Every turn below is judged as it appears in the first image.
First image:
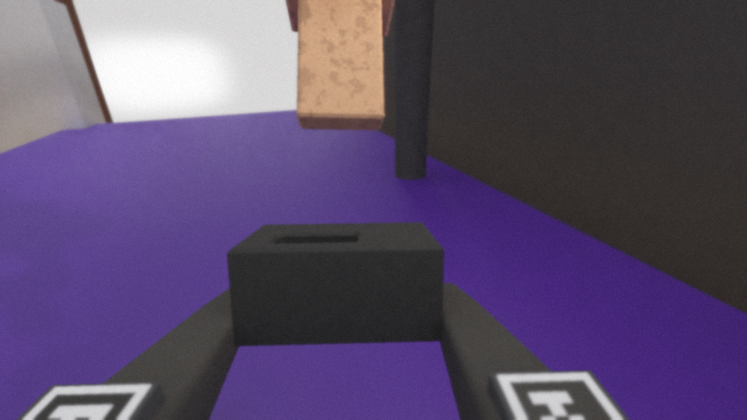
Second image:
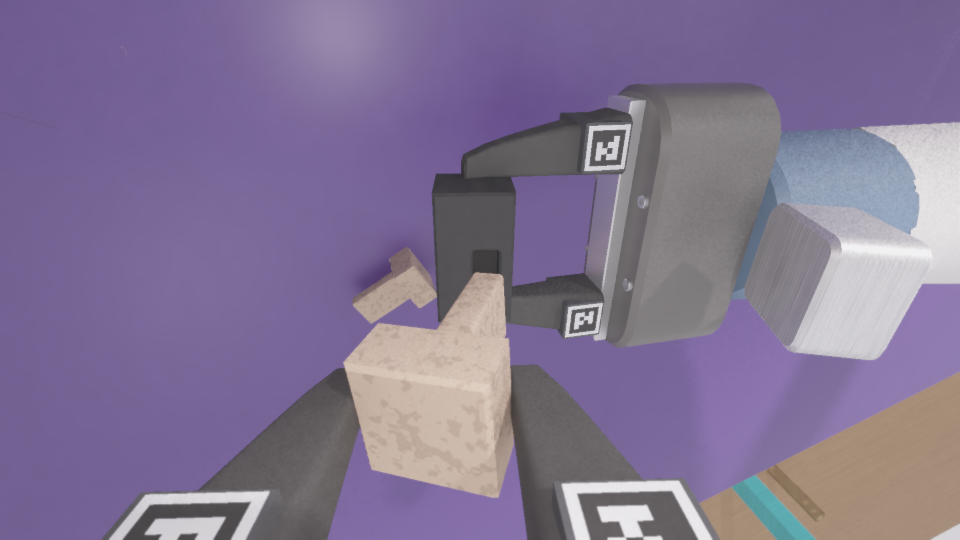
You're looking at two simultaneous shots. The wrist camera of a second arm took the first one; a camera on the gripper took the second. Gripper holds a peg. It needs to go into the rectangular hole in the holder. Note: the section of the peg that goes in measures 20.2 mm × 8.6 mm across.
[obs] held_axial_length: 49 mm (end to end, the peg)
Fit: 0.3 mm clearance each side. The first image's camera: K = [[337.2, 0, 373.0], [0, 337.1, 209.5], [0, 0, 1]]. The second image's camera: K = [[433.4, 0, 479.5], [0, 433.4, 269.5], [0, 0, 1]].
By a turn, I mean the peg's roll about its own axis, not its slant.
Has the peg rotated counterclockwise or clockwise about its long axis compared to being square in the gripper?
clockwise

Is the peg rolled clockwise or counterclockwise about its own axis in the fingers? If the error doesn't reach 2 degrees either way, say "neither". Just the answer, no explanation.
clockwise
